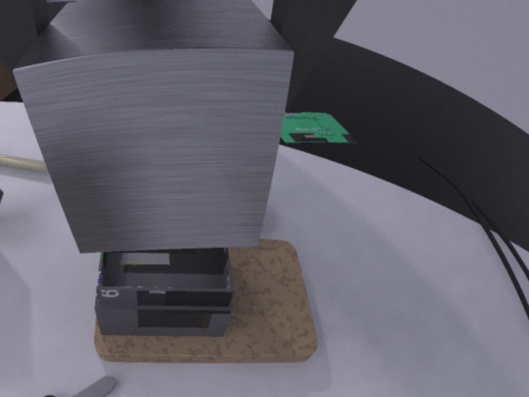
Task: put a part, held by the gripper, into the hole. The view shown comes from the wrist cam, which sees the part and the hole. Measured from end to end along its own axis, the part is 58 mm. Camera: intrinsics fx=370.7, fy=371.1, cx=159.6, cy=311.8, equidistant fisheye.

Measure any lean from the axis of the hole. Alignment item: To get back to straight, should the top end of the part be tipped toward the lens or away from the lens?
The top end should be tipped 2° away from the lens.
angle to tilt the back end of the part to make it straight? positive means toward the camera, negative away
-2°
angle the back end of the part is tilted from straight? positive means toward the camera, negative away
+2°
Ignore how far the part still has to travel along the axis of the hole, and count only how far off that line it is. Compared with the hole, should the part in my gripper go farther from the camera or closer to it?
It should go farther from the camera.
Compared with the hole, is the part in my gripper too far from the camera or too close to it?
It's too close to the camera.
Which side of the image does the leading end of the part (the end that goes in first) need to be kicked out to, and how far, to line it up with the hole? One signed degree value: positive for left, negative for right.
5°
